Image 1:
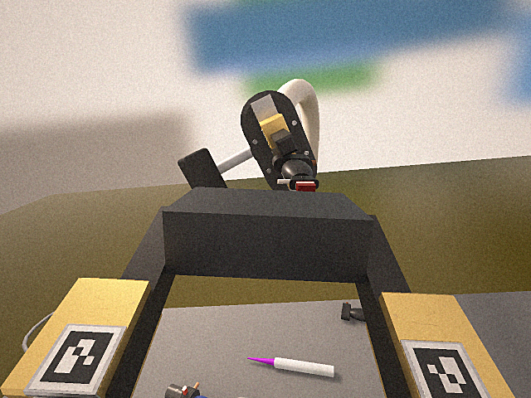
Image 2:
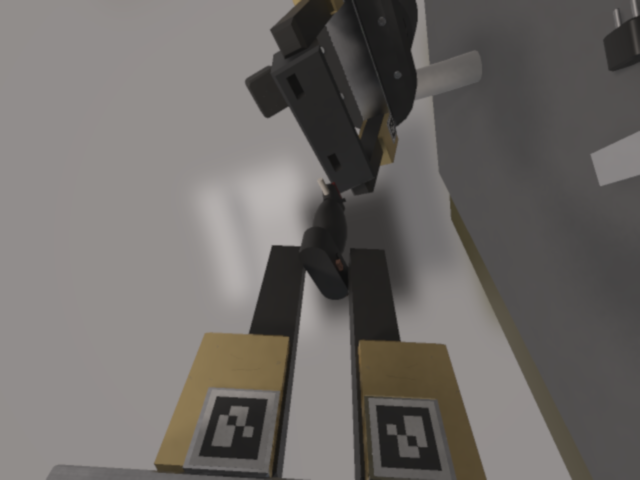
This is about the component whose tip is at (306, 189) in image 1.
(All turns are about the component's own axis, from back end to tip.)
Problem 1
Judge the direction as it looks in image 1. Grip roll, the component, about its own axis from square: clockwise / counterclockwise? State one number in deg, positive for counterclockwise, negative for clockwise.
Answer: -26
